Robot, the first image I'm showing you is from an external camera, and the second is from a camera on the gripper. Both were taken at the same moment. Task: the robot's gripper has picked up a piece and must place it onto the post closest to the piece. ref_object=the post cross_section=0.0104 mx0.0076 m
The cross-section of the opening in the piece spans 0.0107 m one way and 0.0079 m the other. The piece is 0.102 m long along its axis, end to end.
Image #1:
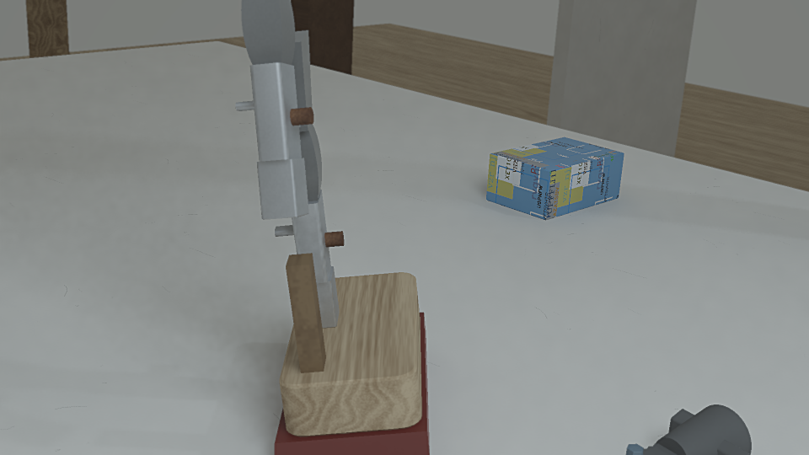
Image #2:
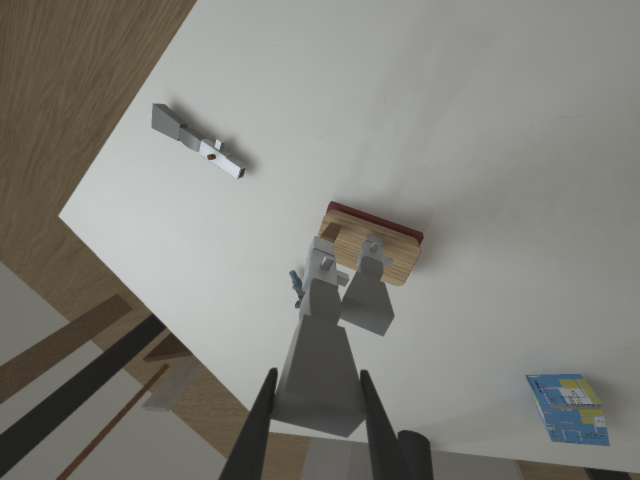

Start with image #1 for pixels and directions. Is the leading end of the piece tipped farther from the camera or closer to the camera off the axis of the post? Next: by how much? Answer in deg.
14.7° closer
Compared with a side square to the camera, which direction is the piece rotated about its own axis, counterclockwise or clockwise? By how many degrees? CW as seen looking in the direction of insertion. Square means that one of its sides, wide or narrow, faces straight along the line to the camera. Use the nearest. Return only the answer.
16.4° clockwise
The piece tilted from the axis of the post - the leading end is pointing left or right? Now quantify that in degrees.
2.8° left
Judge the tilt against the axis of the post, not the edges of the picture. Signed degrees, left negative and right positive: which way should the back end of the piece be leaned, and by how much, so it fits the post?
-2.8°
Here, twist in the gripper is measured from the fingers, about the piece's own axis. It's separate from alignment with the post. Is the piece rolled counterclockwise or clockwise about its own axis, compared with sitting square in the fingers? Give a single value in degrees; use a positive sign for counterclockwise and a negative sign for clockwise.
-22.9
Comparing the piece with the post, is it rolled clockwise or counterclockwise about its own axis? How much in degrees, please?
7.9° clockwise
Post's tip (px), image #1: (299, 259)
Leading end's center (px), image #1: (285, 216)
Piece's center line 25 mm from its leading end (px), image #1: (278, 137)
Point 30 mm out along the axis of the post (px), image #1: (286, 169)
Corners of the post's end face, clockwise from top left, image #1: (289, 254), (312, 252), (309, 264), (285, 266)
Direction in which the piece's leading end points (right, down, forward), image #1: [0.08, 0.99, 0.08]
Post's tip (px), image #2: (325, 241)
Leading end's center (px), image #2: (320, 246)
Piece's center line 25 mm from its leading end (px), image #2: (320, 265)
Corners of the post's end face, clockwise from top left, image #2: (320, 235), (333, 239), (330, 248), (317, 243)
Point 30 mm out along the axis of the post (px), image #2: (314, 258)
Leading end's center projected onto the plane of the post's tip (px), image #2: (325, 239)
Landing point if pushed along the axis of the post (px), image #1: (292, 260)
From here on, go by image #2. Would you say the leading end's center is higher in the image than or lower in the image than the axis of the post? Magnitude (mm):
2.2 mm higher
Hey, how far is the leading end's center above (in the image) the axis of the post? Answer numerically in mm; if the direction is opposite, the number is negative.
2.2
